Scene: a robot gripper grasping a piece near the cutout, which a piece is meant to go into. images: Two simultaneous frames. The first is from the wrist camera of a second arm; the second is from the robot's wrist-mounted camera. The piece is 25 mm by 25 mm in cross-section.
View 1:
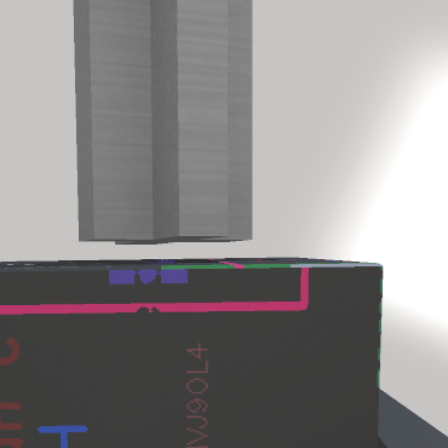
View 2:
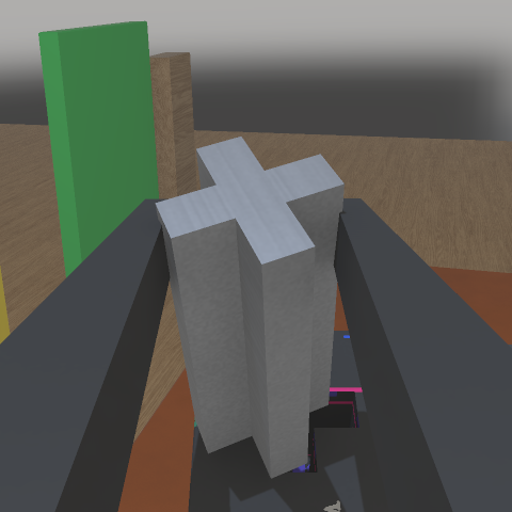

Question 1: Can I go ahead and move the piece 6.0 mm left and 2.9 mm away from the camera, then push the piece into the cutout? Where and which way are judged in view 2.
No. That move goes the wrong way. Tilt the piece's tail end 2.1° right, pivoting on its tip. Turn it 22.4° clockwise, as seen from its tail end. Move the piece 6.0 mm right and 2.9 mm away from the camera. Then push it straight in.
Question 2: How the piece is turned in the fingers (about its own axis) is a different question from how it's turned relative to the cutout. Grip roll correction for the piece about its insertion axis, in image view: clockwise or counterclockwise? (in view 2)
clockwise
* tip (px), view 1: [166, 240]
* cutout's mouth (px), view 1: [184, 260]
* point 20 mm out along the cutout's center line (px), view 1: [184, 114]
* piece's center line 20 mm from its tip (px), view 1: [164, 102]
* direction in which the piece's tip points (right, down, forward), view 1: [0.02, 0.99, 0.11]
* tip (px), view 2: [262, 412]
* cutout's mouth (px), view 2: [292, 409]
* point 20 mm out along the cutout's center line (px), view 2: [297, 350]
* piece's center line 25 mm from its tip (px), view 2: [258, 335]
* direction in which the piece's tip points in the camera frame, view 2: [0.04, 0.75, 0.66]
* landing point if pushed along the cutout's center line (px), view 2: [262, 420]
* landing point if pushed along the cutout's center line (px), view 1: [166, 260]
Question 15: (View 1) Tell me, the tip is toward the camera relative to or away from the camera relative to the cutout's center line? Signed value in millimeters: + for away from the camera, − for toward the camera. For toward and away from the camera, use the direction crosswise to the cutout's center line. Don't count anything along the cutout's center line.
6.1
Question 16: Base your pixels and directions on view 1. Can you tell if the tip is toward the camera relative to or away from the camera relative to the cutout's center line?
away
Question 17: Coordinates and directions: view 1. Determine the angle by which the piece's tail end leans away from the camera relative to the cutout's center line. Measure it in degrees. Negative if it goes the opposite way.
2.1
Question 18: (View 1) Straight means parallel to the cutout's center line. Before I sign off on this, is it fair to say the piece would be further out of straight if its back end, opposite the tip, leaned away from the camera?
Yes
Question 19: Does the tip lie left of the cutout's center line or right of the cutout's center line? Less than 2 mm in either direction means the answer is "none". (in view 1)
left
